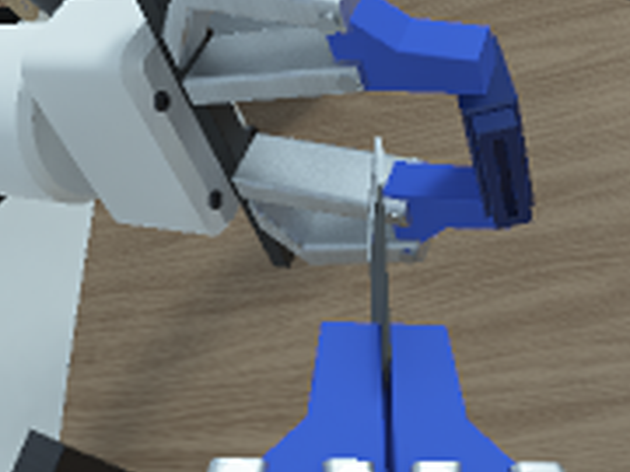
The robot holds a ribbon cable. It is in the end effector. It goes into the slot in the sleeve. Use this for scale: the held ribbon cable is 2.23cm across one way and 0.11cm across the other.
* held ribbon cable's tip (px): (373, 181)
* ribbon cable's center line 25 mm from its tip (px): (379, 299)
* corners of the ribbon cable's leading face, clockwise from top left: (375, 138), (381, 138), (372, 220), (366, 220)
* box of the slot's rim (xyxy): [493, 138, 518, 219]
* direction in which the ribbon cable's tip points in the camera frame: [0.00, -0.75, 0.67]
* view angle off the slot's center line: 47 degrees
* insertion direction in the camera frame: [-0.06, -0.70, 0.71]
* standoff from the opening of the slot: 0.0097 m
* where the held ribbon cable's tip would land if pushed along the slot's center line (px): (369, 145)
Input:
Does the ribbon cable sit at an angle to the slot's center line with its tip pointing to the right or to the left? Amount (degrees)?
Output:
right, 4 degrees
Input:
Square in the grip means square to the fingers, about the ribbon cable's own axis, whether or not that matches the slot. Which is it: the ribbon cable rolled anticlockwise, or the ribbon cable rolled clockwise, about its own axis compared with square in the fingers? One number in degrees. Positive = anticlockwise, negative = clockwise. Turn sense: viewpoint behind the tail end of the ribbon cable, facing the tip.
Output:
3
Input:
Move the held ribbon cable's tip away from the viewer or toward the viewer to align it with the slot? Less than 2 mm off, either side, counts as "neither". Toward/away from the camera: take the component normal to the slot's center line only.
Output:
away
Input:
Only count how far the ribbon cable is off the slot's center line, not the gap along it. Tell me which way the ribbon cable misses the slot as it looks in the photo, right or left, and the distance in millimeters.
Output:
Left, 24.6 millimeters
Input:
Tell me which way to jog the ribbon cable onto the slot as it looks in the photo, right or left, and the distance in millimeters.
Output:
Right, 24.6 millimeters
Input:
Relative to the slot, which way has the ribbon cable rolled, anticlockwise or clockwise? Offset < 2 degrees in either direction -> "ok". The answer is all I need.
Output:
clockwise
